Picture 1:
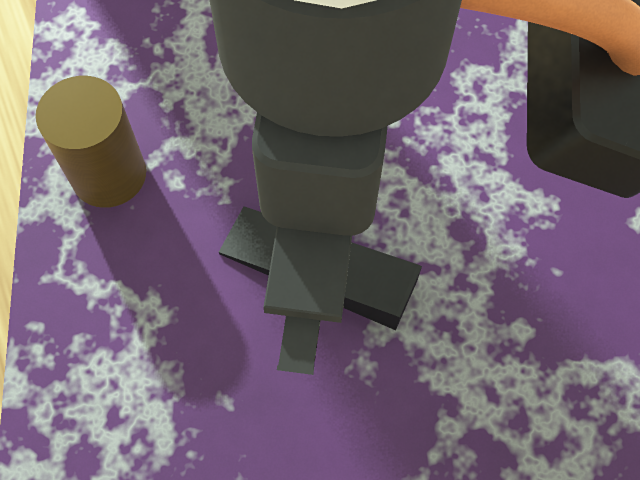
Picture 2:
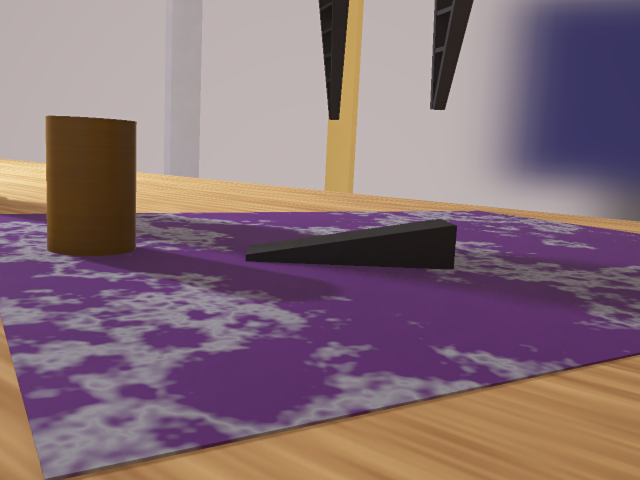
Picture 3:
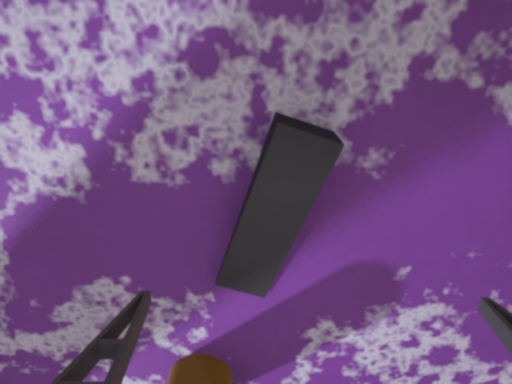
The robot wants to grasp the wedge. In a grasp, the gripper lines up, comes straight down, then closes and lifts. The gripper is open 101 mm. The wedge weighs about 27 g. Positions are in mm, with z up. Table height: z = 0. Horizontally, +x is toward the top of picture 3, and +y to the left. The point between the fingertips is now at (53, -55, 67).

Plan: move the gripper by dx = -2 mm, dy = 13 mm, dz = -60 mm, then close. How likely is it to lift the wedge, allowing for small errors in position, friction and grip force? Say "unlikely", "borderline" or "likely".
likely
